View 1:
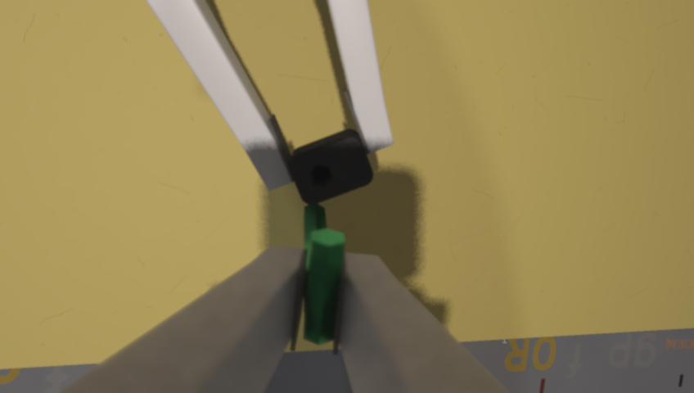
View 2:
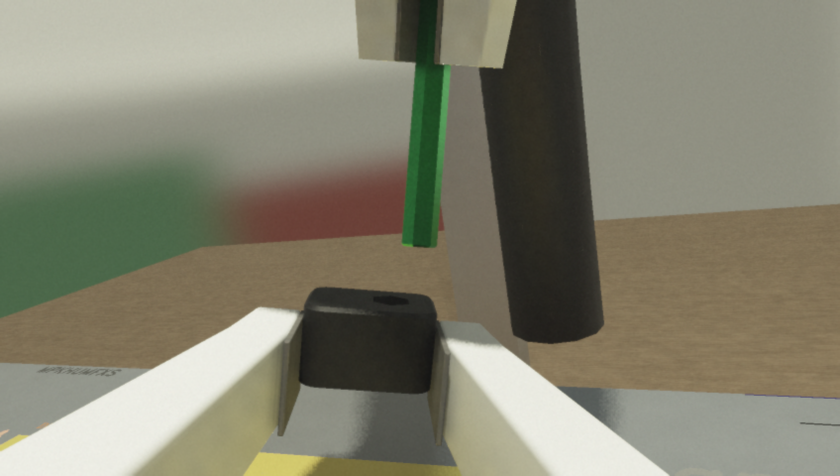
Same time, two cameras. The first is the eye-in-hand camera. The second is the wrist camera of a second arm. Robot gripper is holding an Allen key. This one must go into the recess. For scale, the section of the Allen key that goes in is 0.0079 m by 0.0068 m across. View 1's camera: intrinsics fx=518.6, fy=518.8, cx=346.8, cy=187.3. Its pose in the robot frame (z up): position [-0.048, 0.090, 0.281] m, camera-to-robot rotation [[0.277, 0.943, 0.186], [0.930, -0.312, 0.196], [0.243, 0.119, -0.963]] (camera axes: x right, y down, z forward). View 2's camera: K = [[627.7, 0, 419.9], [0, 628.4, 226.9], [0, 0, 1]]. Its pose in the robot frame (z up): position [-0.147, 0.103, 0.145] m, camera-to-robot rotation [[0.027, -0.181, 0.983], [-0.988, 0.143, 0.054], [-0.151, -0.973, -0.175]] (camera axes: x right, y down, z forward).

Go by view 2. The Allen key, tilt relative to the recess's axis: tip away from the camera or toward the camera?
Toward

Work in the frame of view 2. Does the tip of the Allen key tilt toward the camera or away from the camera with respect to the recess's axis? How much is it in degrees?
8° toward

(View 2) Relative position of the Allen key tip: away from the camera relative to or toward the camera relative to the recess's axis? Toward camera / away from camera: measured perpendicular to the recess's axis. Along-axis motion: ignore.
Away

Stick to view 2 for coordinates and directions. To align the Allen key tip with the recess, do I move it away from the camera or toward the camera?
Toward

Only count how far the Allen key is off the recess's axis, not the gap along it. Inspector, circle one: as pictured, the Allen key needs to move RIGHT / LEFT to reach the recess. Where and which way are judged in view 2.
Left
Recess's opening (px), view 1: (320, 176)
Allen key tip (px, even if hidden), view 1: (313, 212)
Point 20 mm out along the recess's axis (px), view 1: (319, 191)
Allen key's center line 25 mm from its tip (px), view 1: (316, 248)
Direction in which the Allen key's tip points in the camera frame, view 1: [-0.08, -0.36, 0.93]
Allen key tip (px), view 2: (419, 247)
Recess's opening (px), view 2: (390, 300)
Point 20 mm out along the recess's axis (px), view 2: (399, 204)
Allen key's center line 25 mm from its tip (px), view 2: (427, 133)
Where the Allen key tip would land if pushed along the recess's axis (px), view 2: (414, 293)
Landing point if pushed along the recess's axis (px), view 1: (314, 203)

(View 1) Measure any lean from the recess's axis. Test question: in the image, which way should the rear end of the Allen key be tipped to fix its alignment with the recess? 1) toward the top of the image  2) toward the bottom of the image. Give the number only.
1

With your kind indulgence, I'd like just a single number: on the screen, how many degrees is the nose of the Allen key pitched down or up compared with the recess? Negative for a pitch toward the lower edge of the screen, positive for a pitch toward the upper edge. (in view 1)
+7°

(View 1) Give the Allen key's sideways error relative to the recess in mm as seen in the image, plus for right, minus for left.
-2 mm

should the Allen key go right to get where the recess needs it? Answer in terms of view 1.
yes
